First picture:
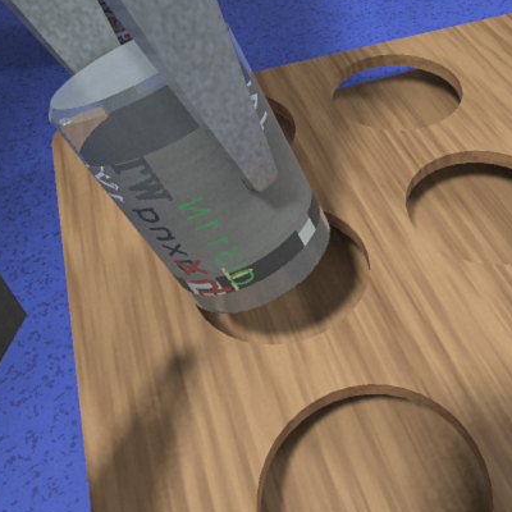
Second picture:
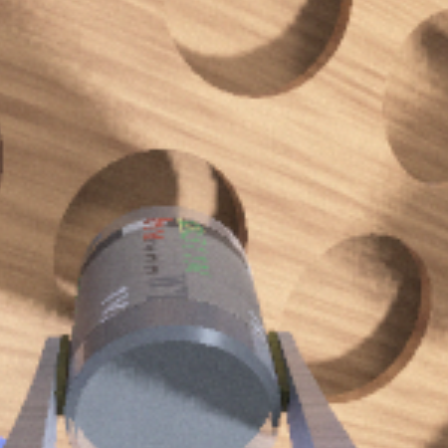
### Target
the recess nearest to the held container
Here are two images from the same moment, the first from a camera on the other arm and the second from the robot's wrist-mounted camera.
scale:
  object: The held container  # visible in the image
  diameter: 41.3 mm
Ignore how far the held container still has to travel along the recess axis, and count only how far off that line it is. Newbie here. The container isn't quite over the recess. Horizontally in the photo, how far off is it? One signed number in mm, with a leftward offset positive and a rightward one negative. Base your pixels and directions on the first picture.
+4.6 mm

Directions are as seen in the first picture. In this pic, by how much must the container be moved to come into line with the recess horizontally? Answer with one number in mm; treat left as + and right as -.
-4.6 mm

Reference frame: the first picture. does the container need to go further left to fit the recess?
no

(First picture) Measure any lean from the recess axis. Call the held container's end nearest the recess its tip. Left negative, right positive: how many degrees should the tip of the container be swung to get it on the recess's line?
-16°

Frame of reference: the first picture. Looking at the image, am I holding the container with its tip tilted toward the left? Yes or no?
No

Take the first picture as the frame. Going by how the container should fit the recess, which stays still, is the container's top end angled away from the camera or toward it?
The top end is angled 14 degrees away from the camera.

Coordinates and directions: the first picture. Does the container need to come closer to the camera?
No.

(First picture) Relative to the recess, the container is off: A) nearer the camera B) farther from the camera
A
